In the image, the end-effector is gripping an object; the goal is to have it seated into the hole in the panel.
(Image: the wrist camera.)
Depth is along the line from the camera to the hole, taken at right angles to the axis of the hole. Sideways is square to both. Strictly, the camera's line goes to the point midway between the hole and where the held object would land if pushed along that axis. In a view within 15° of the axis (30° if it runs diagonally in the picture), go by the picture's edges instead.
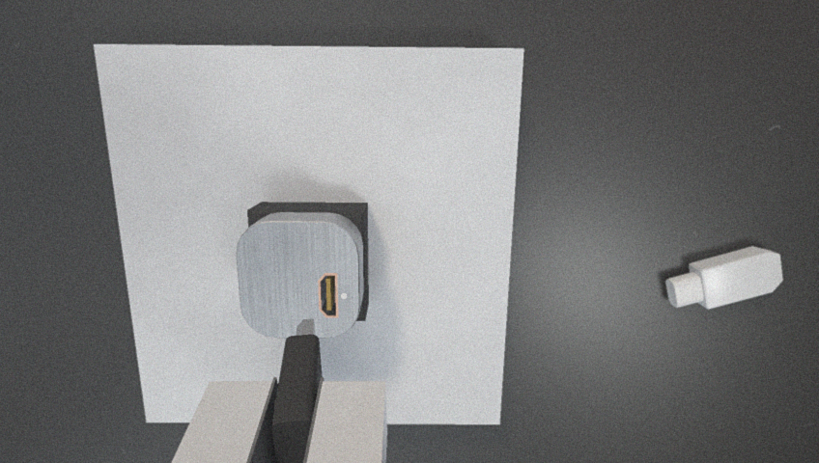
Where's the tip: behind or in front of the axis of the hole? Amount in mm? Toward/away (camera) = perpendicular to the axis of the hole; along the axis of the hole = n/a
in front, 0.9 mm
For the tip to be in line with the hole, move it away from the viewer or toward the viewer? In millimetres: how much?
away, 0.9 mm
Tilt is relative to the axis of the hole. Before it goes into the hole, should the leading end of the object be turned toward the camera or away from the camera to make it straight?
away
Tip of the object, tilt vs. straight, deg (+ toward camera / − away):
7.6°
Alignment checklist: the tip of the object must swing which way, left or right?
right
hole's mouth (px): (328, 295)
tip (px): (307, 340)
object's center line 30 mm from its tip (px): (298, 434)
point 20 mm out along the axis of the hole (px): (317, 321)
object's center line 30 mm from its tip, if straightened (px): (276, 411)
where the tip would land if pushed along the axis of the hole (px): (328, 293)
